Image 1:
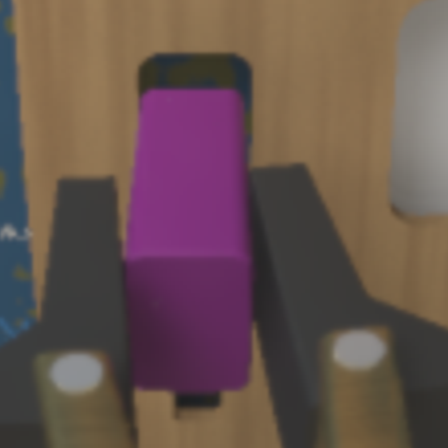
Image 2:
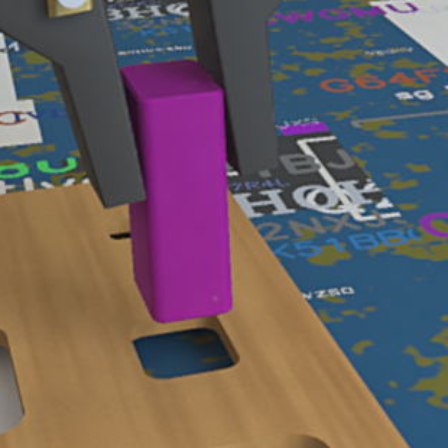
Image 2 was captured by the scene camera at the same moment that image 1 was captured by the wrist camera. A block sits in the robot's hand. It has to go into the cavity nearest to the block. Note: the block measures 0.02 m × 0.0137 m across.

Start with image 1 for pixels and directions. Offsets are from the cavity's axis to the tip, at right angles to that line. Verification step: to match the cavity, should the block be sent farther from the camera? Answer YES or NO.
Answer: YES
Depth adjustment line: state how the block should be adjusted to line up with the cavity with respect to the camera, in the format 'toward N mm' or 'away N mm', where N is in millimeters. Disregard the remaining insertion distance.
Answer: away 1 mm
